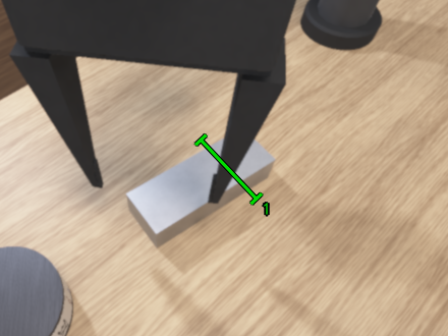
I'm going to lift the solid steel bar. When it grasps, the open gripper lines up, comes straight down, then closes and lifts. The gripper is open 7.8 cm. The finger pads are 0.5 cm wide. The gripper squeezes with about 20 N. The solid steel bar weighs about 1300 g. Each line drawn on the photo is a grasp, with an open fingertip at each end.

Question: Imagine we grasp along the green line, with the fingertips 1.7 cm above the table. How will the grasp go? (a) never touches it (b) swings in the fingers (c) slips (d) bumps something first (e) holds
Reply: b
